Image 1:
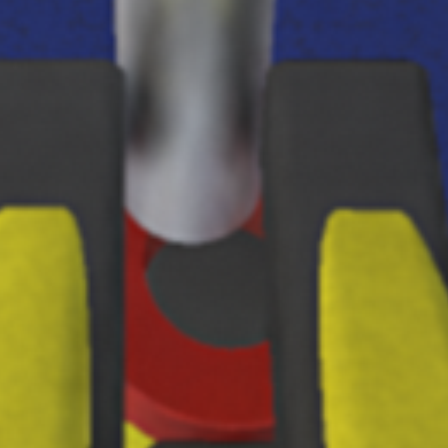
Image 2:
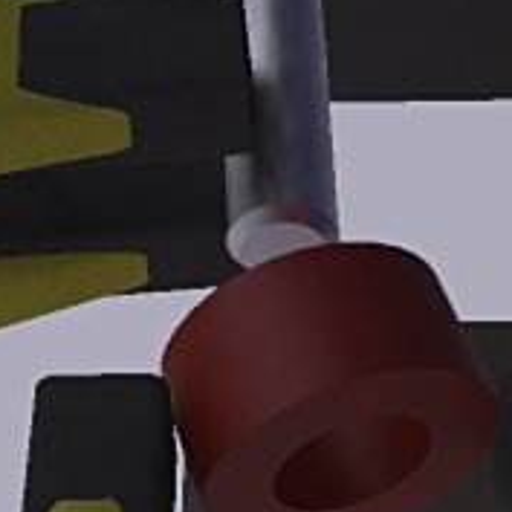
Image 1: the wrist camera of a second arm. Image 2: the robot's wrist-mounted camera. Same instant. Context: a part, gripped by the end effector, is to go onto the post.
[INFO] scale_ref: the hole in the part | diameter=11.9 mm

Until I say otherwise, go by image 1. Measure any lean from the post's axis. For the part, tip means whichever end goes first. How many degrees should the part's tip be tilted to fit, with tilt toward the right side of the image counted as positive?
-2.3°
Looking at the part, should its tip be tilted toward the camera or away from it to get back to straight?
away
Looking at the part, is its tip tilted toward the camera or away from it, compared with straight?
toward
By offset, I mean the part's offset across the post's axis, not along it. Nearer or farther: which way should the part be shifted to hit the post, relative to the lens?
Nearer
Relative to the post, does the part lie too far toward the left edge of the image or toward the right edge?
It lies too far toward the right edge.
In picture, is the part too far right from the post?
Yes
